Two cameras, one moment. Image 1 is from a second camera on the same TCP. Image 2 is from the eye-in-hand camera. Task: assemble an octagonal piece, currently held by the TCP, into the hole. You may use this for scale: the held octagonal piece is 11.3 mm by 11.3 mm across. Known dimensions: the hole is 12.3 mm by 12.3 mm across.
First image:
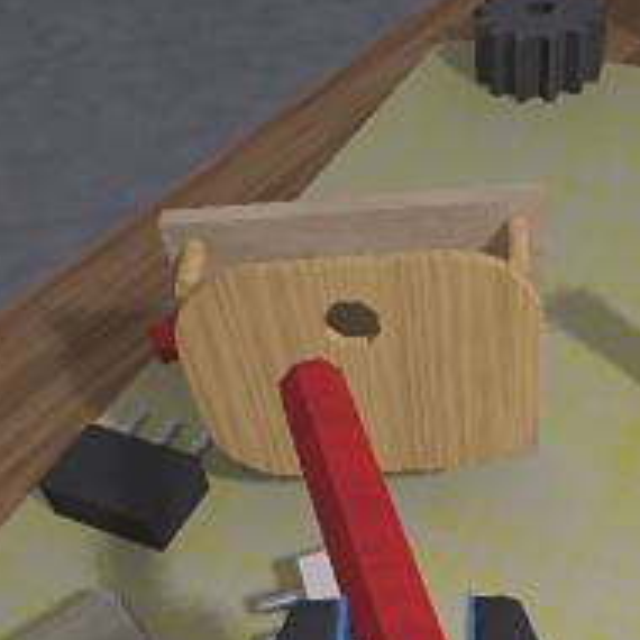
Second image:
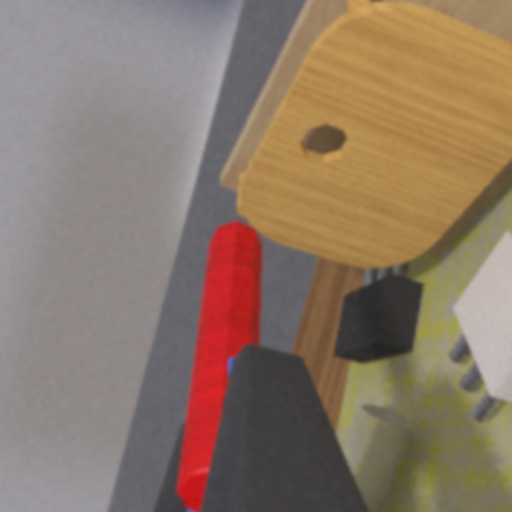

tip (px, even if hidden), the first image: (311, 386)
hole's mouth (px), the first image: (351, 324)
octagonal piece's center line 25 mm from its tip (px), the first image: (342, 477)
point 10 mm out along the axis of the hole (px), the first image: (349, 356)
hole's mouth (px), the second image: (324, 144)
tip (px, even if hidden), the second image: (236, 243)
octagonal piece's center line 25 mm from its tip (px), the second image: (231, 304)
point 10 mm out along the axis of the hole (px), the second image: (324, 170)
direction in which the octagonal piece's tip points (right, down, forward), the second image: [0.04, -0.64, 0.76]
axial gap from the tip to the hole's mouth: 42 mm
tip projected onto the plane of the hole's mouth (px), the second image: (245, 122)
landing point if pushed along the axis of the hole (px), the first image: (326, 237)
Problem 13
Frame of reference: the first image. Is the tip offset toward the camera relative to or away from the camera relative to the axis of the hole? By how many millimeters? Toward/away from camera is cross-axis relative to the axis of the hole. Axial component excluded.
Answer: 21 mm toward
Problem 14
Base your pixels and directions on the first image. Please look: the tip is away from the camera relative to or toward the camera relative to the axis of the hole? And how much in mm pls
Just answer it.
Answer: 21 mm toward
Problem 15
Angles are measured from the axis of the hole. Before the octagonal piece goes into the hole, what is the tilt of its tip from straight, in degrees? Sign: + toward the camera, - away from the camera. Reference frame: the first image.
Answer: -9.3°
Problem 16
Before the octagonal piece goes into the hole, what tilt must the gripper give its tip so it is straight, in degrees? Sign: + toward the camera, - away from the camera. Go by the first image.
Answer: +9.3°
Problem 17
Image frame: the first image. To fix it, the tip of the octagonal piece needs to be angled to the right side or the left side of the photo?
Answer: It needs to be angled to the right side.
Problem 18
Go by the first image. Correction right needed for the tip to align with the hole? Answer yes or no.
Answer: yes
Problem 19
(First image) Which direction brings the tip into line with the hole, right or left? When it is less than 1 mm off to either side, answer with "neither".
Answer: right
